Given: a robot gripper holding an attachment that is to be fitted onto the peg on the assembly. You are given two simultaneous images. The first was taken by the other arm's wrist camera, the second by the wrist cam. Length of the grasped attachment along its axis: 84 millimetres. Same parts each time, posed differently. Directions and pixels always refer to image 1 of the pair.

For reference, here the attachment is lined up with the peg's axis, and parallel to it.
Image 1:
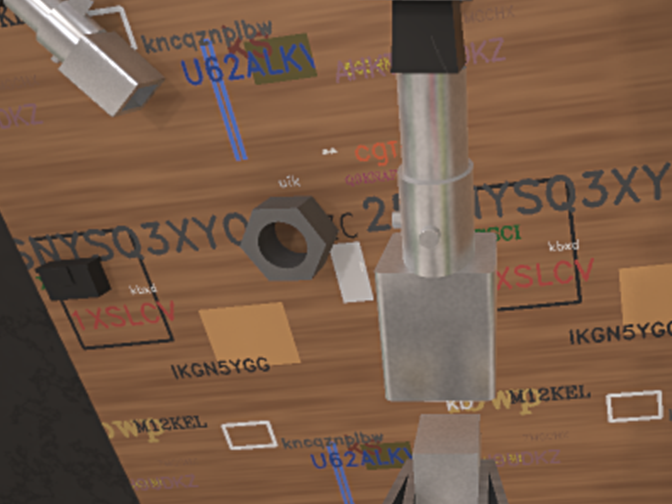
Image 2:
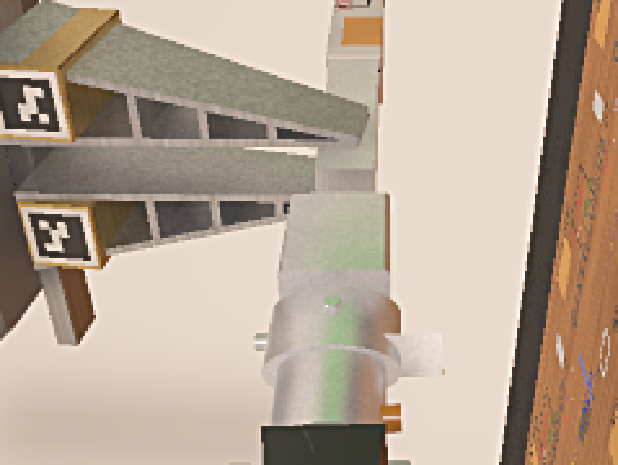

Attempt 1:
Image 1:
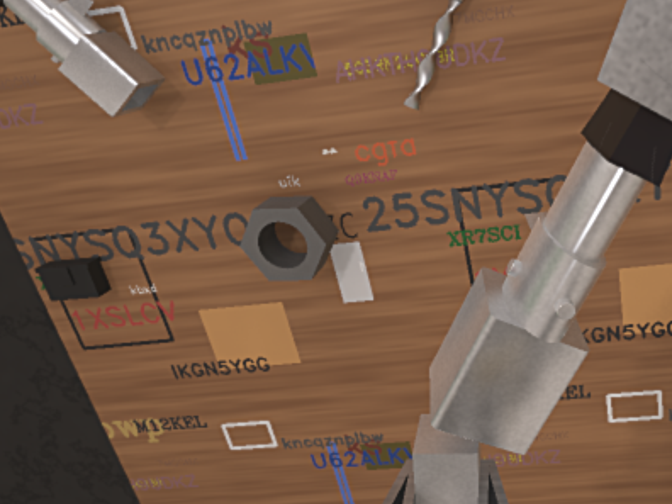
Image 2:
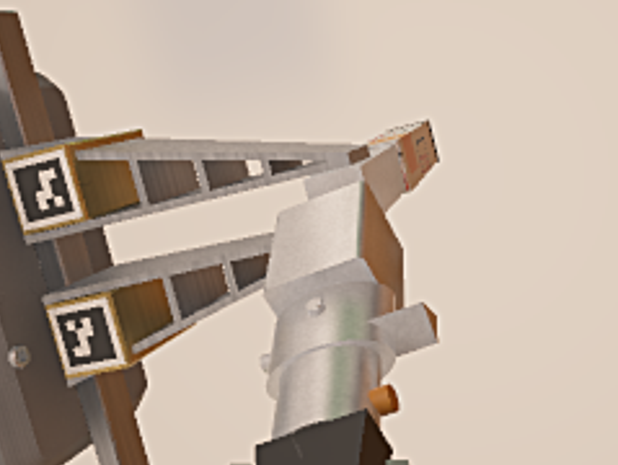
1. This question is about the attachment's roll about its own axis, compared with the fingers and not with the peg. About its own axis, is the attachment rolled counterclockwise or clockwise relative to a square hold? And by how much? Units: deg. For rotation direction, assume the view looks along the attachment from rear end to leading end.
Counterclockwise, 23.0°

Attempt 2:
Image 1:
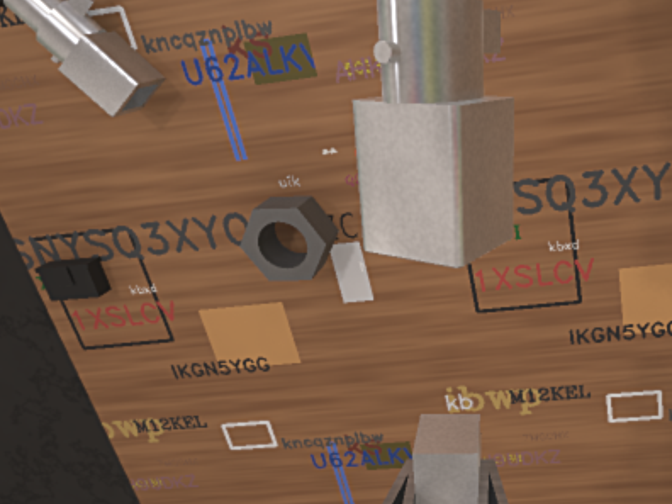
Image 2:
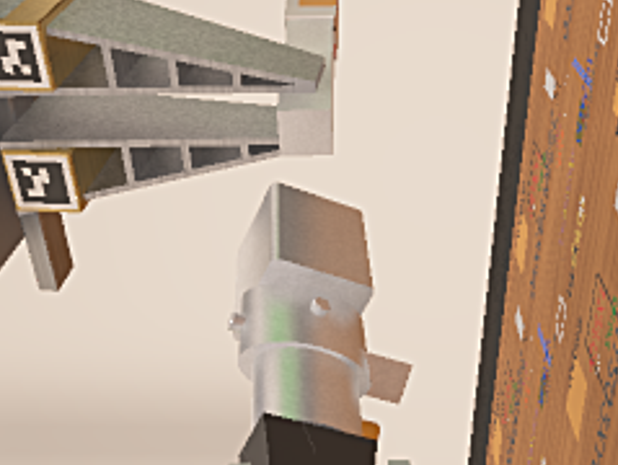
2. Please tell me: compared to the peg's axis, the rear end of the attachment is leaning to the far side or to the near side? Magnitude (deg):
Far side, 3.5°

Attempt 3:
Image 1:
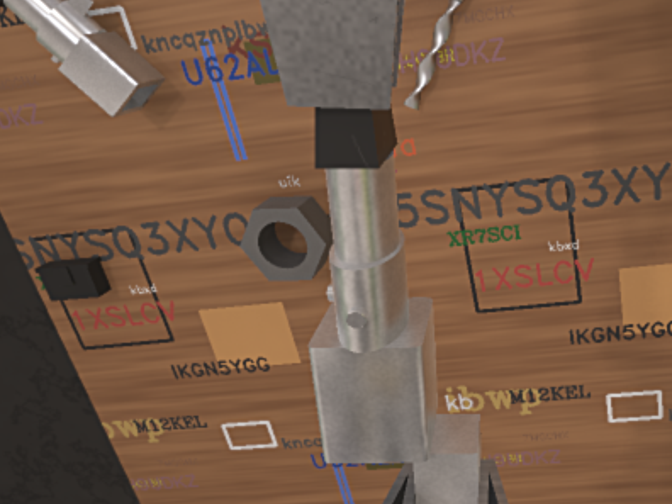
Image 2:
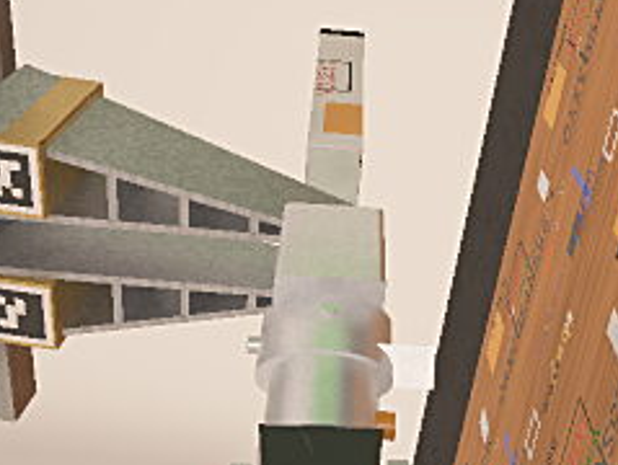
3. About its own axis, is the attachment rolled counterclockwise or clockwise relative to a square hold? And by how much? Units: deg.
Clockwise, 6.0°
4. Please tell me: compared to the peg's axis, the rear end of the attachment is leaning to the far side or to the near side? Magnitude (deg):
0.0°

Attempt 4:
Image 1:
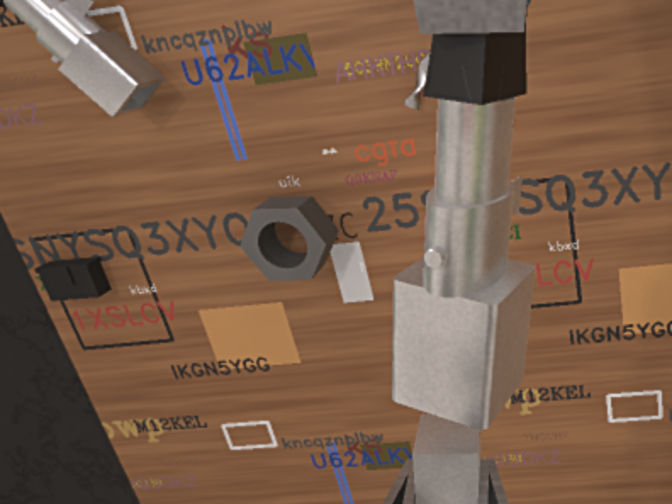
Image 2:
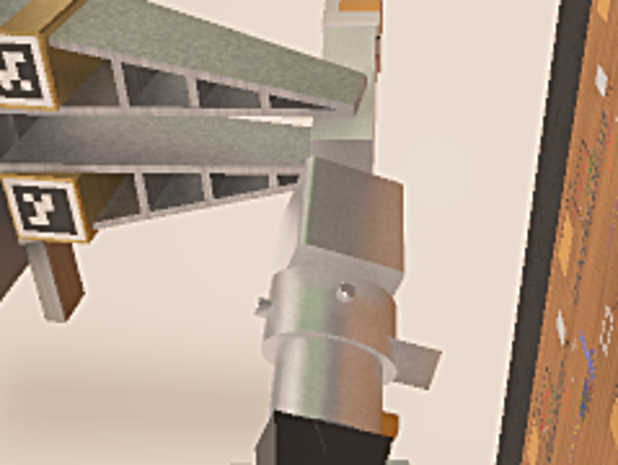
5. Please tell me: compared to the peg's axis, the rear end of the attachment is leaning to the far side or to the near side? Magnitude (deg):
Near side, 0.6°
